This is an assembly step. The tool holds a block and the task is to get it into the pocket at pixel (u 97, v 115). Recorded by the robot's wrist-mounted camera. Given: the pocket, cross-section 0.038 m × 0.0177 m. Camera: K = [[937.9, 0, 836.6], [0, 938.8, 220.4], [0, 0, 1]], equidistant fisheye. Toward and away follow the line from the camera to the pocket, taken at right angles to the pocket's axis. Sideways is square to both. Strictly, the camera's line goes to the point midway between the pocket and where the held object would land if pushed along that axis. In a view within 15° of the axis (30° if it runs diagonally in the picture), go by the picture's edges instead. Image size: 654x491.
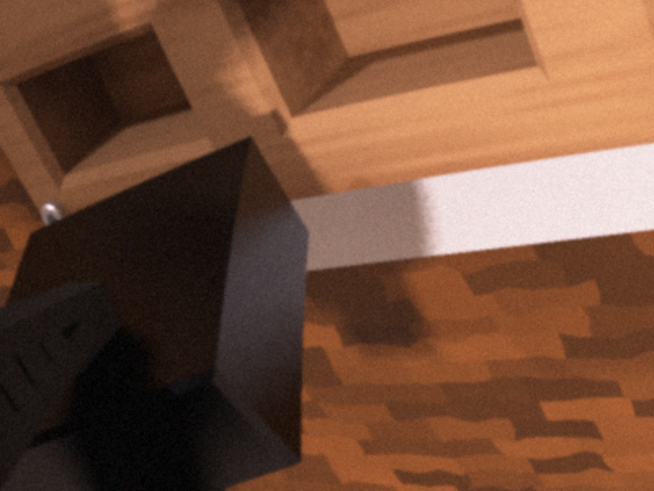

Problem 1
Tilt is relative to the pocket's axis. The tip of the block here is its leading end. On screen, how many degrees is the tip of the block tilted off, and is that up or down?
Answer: 17°, up

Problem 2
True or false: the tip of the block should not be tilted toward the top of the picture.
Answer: True

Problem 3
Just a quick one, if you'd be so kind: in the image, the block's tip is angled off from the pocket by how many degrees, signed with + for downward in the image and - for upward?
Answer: -17°

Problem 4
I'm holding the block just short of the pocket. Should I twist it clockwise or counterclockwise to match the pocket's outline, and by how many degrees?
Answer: Counterclockwise, 3 degrees.

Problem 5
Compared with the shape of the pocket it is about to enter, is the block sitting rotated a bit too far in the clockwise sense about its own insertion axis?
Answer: Yes

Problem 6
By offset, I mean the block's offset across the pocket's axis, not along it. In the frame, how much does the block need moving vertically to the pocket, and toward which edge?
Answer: 19 mm, toward the top edge

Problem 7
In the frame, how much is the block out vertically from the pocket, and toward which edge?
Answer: 19 mm, toward the bottom edge

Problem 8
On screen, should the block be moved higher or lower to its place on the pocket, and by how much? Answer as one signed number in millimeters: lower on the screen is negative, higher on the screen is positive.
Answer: +19 mm

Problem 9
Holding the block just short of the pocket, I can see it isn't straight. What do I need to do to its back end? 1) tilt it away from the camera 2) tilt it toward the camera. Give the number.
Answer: 1

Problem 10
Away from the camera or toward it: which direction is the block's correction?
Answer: Away from the camera.
